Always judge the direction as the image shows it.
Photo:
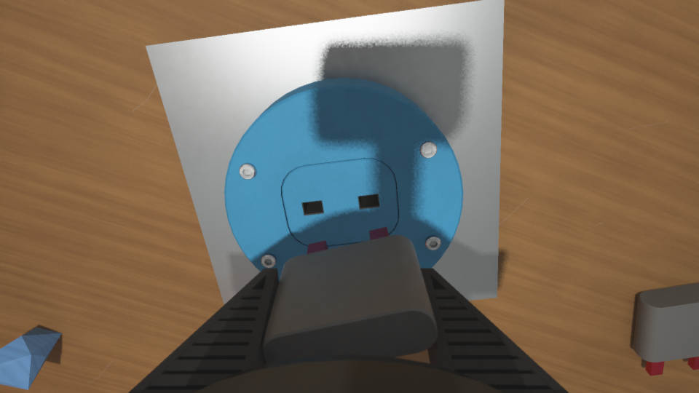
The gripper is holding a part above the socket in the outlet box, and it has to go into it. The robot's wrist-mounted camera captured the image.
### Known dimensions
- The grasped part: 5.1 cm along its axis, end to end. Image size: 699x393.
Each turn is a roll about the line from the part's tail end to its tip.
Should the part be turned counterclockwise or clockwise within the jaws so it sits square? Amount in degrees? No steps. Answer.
14° clockwise

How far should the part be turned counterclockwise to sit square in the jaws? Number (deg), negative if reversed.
-14
